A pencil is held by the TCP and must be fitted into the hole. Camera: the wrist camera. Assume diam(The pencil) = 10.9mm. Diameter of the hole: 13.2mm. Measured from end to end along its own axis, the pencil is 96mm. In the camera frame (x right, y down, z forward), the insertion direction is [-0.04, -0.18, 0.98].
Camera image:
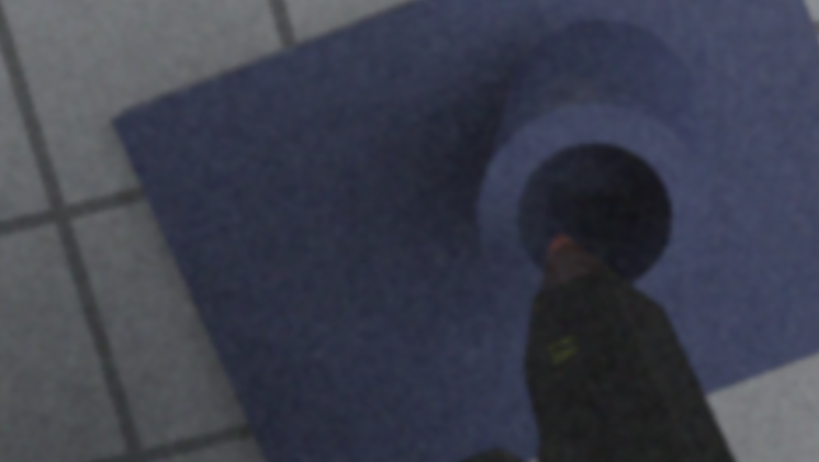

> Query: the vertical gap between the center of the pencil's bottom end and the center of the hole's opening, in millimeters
6.2
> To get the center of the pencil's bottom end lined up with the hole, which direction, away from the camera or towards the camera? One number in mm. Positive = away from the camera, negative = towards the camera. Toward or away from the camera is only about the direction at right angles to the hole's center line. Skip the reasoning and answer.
-0.4
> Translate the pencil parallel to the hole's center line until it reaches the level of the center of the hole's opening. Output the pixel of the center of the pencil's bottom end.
[562, 219]
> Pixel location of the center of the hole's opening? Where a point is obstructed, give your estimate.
[595, 217]
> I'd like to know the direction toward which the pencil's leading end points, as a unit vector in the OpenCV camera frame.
[-0.18, -0.18, 0.97]
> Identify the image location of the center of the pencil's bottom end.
[560, 241]
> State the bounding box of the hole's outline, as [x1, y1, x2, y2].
[517, 142, 672, 292]
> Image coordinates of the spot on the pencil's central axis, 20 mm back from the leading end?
[588, 323]
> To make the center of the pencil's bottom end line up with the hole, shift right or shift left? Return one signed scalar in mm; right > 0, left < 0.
2.7
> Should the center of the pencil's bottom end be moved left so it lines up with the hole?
No
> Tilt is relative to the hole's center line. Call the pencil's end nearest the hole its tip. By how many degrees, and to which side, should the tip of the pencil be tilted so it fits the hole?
8° to the right
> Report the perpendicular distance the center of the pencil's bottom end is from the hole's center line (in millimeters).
2.7
